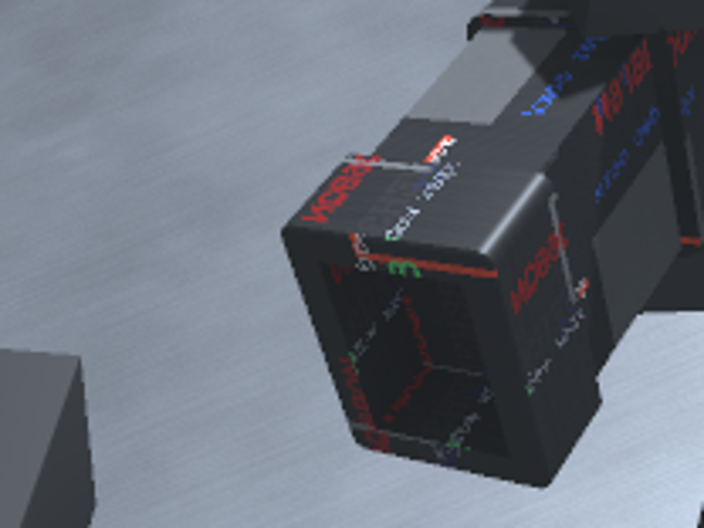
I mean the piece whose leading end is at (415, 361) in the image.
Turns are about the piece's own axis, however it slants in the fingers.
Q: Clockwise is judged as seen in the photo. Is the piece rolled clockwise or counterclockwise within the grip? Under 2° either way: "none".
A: Counterclockwise
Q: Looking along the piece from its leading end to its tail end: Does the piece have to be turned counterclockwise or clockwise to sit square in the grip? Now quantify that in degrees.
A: 20° clockwise
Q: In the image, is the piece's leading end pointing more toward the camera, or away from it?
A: Toward
